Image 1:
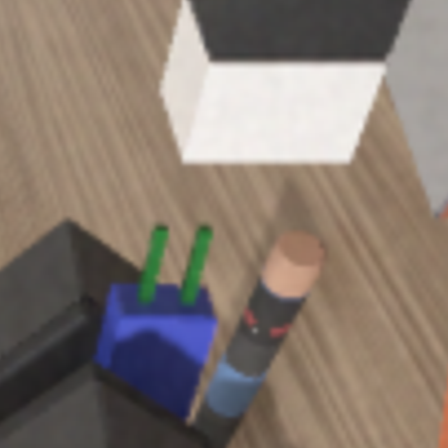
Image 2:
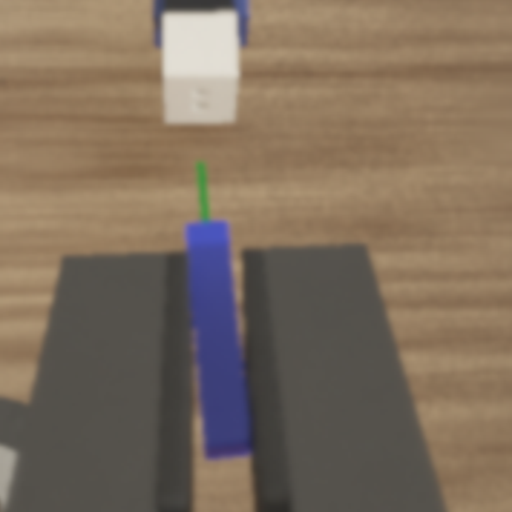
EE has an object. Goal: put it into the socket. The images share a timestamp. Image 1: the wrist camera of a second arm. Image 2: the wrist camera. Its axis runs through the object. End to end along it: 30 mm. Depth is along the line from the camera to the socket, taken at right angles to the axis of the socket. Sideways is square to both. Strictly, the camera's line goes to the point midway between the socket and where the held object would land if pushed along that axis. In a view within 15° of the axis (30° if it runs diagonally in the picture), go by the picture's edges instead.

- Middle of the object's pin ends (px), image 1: (183, 228)
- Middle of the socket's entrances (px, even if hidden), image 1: (252, 124)
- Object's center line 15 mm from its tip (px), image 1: (148, 364)
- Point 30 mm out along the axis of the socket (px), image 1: (169, 392)
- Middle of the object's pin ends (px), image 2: (201, 170)
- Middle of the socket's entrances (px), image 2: (200, 100)
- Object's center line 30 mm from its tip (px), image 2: (227, 452)
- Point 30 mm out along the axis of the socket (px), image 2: (205, 352)
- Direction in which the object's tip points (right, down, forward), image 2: [-0.10, -0.85, 0.52]
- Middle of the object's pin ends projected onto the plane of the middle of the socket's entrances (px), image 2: (199, 88)
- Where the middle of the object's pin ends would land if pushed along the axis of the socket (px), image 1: (213, 123)

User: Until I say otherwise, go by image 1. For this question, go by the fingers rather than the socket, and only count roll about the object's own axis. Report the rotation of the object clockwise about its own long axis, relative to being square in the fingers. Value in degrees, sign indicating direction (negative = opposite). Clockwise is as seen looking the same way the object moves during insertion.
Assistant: 0

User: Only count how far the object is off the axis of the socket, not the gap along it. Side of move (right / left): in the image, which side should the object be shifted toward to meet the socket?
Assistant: Right

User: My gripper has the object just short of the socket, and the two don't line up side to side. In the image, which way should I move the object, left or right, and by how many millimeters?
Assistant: Right, 2.7 mm

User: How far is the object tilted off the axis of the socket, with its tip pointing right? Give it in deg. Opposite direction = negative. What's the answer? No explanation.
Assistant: -1

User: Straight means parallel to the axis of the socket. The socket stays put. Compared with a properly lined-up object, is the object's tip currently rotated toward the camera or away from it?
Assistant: The tip is rotated 4° away from the camera.

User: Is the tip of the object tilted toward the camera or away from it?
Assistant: away

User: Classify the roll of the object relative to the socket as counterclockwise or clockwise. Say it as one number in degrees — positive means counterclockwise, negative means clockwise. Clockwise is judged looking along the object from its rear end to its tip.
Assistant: +2

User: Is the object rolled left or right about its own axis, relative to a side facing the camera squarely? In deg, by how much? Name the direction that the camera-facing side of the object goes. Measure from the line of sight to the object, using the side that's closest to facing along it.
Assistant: Unclear from this view: probably between 0° and 29° right. A closer look or another angle would help.
